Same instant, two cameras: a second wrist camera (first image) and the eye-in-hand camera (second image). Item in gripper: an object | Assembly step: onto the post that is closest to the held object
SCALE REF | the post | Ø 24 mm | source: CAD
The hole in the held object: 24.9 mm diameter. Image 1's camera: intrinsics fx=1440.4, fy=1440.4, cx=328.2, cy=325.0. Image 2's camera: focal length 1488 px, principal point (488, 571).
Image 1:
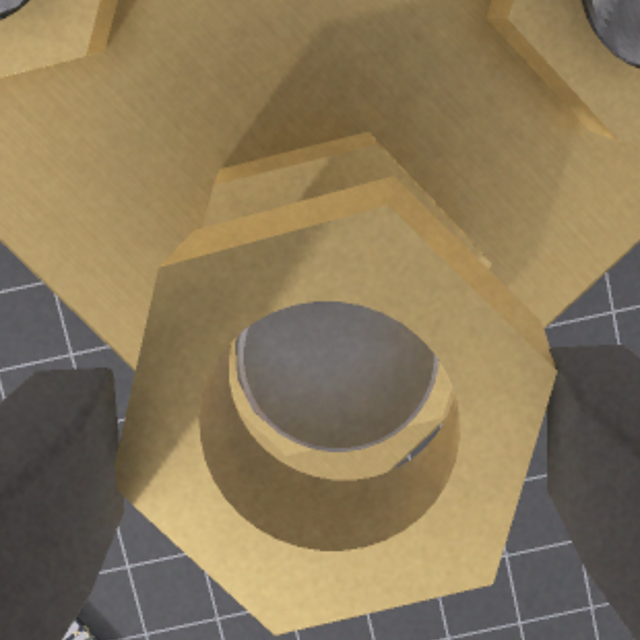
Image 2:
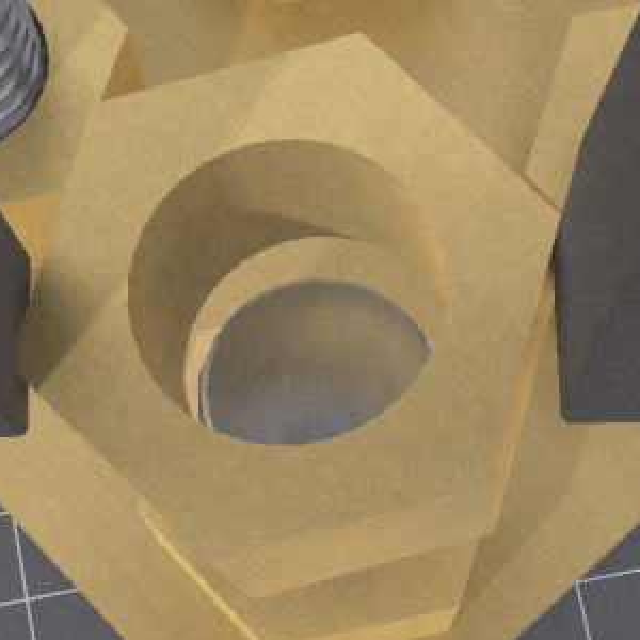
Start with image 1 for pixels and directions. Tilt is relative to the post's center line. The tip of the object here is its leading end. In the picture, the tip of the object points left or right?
right
